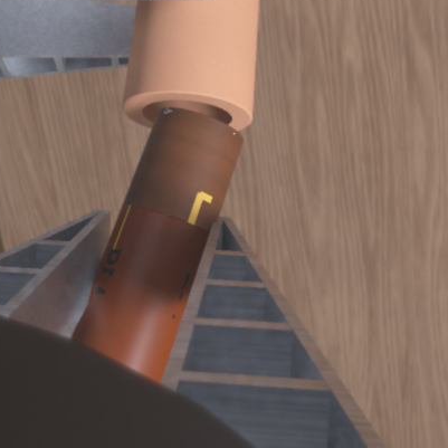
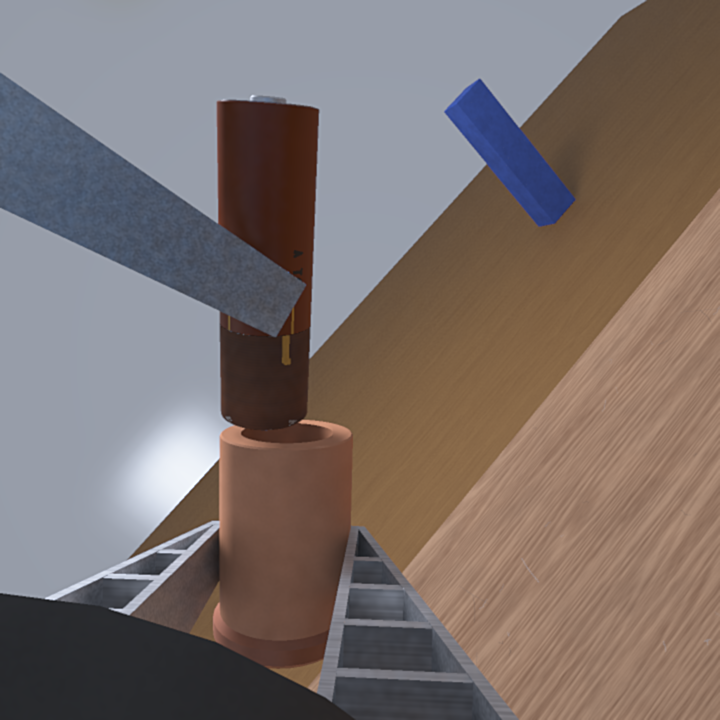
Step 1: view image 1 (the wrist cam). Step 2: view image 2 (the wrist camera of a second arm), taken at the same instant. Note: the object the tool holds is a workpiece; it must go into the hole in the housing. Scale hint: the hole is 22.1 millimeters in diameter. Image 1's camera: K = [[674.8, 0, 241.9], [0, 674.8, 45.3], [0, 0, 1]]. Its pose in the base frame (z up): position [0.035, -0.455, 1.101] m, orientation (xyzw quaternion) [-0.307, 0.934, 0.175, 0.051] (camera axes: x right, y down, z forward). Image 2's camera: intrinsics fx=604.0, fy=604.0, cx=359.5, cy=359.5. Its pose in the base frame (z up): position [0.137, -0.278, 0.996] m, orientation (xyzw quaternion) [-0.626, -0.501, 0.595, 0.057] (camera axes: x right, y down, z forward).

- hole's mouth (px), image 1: [187, 116]
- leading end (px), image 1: [201, 125]
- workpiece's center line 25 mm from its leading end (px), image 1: [164, 230]
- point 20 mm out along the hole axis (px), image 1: [179, 198]
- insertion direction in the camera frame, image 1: [0.06, -0.90, 0.42]
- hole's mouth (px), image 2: [287, 432]
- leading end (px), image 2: [264, 412]
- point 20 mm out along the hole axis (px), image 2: [288, 349]
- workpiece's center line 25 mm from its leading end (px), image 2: [265, 314]
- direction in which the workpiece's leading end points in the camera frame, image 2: [-0.07, 0.94, 0.34]
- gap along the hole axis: 4.1 mm
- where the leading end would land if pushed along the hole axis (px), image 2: [264, 428]
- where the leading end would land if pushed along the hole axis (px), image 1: [202, 108]
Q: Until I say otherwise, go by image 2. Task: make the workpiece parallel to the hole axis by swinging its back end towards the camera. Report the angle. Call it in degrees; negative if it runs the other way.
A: -14
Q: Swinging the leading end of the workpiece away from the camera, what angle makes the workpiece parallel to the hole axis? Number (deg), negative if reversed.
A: -14
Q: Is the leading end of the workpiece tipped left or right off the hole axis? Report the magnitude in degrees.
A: 0°
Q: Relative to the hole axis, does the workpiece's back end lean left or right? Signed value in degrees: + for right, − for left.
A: 0
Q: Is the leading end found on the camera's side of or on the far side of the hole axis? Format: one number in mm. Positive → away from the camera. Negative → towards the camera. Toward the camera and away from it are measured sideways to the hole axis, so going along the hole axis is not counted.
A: 4.5
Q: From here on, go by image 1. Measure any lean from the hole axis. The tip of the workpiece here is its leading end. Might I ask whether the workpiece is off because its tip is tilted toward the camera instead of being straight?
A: Yes
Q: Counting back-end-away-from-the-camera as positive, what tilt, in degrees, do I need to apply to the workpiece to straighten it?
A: -3 degrees
